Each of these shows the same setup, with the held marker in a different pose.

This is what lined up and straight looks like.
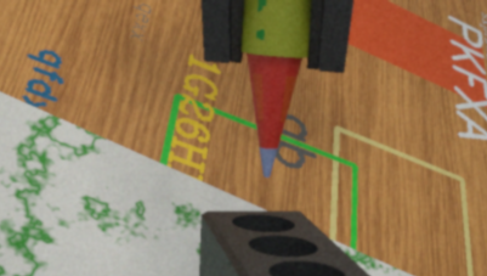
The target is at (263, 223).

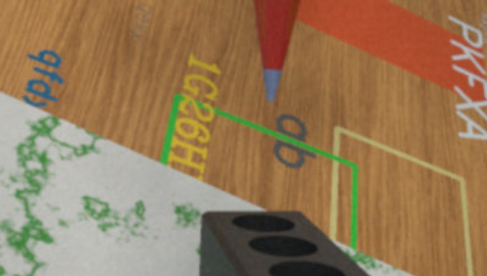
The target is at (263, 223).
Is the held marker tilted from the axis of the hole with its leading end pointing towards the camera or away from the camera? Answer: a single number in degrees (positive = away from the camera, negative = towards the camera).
4
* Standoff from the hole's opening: 26 mm

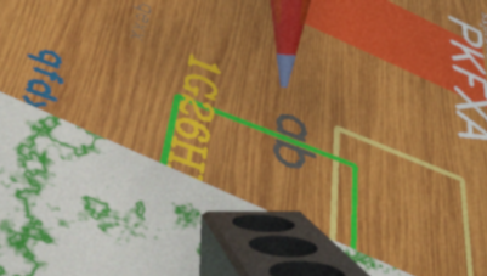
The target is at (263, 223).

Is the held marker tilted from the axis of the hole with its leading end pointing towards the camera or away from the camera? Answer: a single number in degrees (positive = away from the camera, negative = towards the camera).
0
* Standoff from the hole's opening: 29 mm

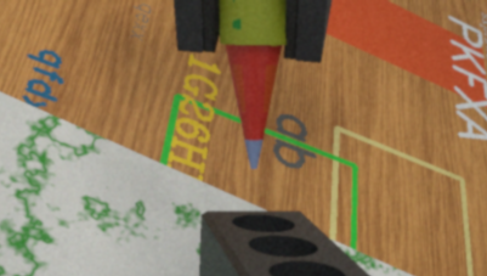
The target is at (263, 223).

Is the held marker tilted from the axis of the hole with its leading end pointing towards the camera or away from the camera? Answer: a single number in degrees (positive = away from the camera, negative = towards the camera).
-1
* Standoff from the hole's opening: 12 mm

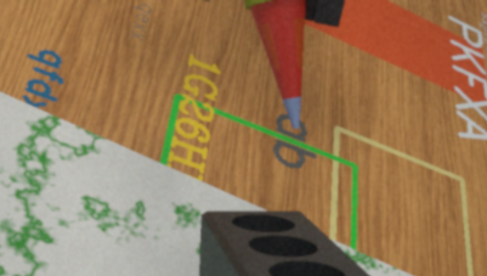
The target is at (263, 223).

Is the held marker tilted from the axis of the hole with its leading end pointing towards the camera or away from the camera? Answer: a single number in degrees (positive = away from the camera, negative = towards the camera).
-6
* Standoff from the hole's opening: 20 mm

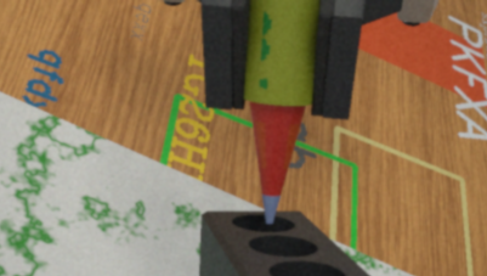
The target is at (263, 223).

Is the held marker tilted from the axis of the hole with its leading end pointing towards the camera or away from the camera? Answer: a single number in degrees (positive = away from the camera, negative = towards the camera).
0
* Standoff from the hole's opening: 2 mm

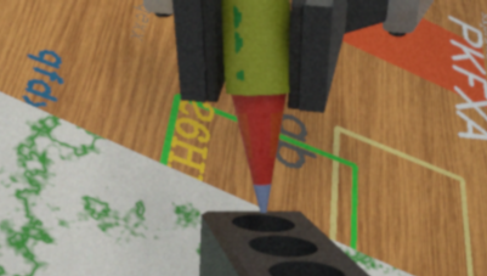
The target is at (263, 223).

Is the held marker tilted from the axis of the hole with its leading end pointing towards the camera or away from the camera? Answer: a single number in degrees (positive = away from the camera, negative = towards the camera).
-1
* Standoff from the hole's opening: 3 mm

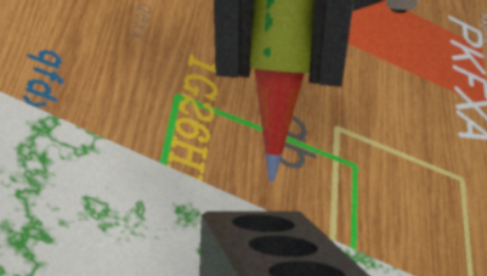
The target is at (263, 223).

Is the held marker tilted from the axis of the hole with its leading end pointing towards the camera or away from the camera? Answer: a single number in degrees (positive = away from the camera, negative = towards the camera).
-2
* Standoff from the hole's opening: 6 mm
